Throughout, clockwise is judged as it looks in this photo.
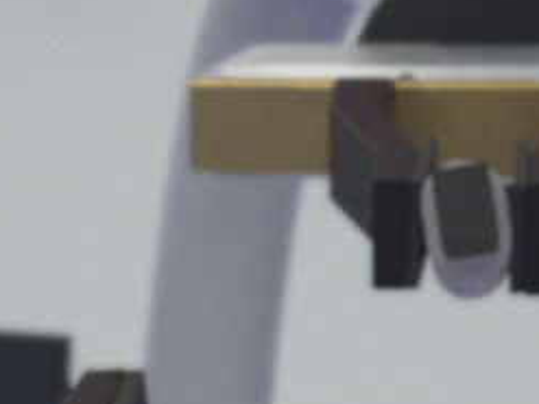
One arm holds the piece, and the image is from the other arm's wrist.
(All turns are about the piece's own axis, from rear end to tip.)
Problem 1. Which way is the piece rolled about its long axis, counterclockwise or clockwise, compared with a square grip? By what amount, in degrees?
12° counterclockwise

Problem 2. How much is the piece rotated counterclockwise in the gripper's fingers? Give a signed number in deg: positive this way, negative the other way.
+12
